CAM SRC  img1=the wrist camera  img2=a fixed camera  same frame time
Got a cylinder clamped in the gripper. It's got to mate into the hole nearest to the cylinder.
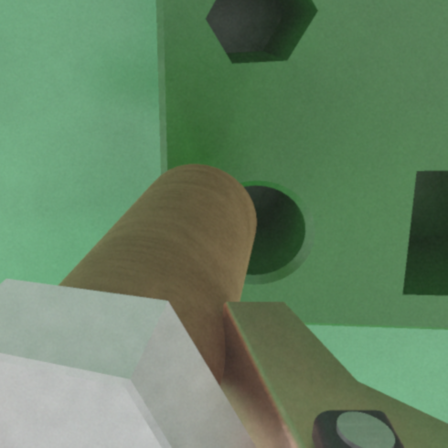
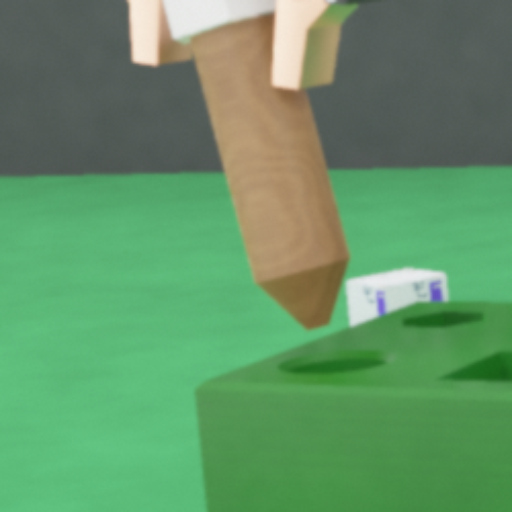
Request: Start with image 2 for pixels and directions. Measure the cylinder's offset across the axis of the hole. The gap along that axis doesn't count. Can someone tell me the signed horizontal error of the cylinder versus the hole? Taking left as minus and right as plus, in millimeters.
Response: -4 mm
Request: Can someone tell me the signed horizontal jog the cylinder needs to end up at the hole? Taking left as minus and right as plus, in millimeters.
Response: +4 mm
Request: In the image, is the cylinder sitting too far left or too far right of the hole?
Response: Left
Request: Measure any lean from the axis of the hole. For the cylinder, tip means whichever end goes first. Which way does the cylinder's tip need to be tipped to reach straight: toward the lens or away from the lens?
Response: Away from the lens, by 7.4°.
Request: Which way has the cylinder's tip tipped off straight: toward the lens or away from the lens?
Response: Toward the lens, by 7.4°.
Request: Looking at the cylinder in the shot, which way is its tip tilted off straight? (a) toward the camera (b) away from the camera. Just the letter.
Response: a
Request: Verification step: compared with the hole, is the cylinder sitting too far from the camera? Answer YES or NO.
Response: YES
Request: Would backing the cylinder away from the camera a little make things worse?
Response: Yes
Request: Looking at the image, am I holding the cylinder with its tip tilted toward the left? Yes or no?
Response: No
